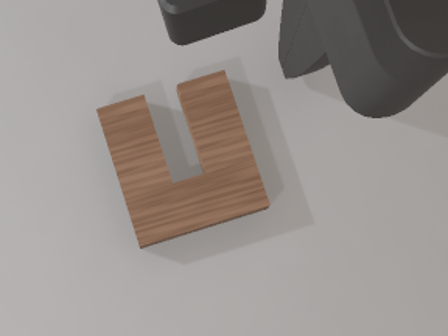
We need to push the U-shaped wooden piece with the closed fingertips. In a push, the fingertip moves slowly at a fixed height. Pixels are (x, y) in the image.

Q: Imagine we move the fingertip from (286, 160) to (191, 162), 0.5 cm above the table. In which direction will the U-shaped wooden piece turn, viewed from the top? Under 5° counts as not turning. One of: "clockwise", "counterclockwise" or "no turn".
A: no turn
